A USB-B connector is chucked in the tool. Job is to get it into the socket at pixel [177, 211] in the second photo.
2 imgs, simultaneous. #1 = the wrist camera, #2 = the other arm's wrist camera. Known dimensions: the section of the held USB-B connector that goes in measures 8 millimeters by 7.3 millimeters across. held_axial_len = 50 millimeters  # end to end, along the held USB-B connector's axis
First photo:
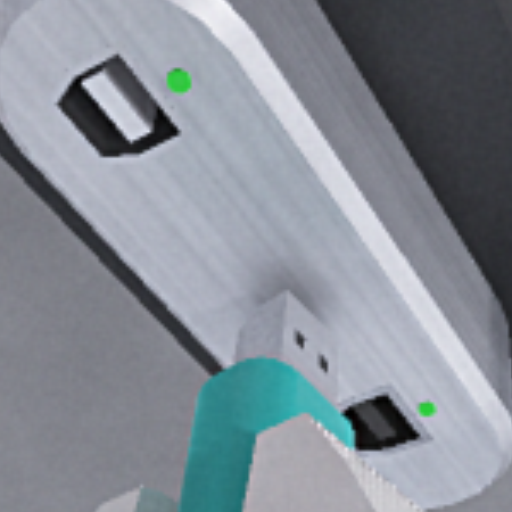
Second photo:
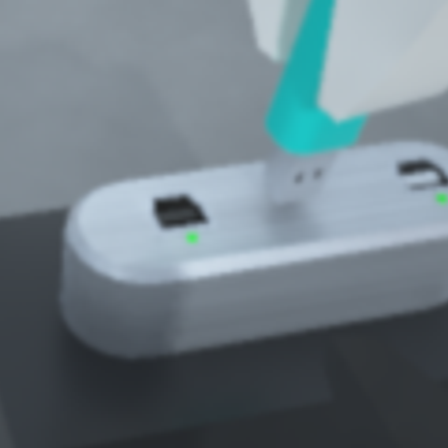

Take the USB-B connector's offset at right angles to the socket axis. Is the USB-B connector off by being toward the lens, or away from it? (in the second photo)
Away from the lens, 9 mm.
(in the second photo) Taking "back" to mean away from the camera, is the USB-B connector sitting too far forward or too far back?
too far back
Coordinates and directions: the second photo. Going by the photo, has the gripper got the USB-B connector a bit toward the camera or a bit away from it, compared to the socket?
A bit away from the camera, 9 mm.
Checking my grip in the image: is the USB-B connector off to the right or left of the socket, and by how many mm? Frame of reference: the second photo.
Right, 16 mm
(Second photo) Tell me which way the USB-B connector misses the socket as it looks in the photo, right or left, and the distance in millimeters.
Right, 16 millimeters
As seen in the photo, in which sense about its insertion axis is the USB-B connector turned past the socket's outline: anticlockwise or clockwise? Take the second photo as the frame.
anticlockwise
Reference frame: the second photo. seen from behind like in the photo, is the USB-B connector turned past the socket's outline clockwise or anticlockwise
anticlockwise
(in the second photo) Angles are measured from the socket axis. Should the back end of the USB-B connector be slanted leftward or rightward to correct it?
It should be slanted leftward.
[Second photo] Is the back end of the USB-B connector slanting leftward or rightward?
It slants rightward.
